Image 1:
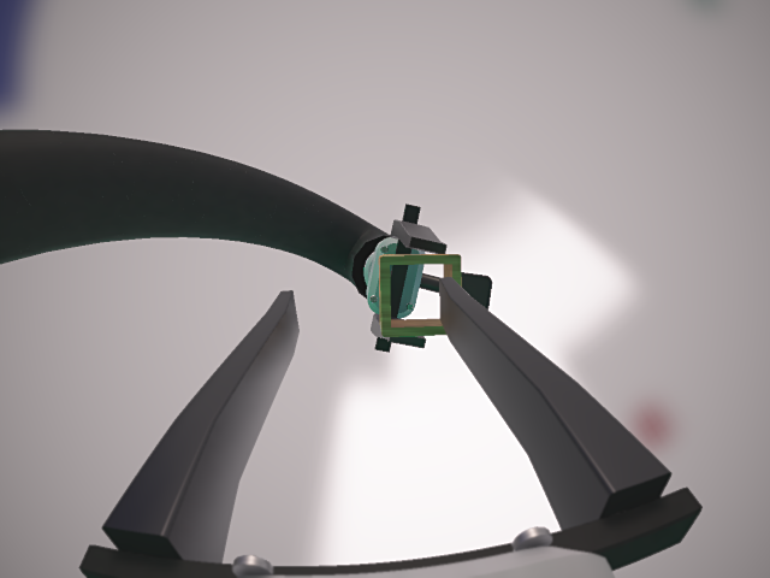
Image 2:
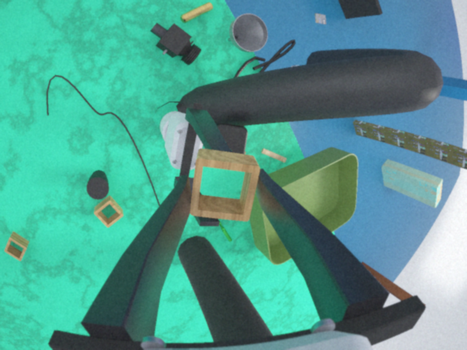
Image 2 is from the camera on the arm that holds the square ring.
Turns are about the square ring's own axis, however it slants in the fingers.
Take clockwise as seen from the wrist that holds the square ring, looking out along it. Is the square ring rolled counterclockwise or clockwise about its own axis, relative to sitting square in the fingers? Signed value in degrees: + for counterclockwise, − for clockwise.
-13.1
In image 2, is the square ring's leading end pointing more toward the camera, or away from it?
away
